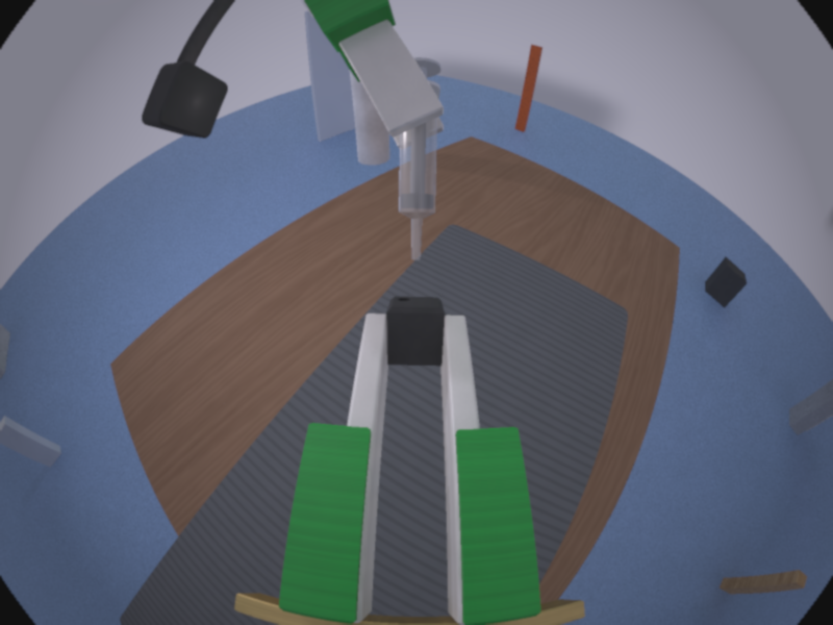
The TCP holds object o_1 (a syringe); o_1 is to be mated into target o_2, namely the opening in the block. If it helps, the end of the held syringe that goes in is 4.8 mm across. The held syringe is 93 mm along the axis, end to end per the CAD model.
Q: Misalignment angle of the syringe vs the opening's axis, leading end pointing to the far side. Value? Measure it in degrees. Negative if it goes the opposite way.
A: 0

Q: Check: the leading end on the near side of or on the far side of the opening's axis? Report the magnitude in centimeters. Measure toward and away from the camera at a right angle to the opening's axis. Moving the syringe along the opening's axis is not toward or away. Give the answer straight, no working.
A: far side, 0.87 cm

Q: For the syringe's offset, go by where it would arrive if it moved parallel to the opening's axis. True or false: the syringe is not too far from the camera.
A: False

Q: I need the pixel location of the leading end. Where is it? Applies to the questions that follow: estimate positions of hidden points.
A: [415, 259]

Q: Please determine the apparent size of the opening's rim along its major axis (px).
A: 13 px

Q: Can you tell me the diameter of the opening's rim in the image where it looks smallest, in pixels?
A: 3 px

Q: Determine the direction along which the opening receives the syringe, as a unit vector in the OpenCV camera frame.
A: [-0.02, 0.95, 0.30]

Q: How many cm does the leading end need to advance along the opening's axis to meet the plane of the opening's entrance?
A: 1.65 cm

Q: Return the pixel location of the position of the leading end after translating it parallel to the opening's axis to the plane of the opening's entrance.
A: [415, 294]

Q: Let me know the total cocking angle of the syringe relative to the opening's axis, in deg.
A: 0°
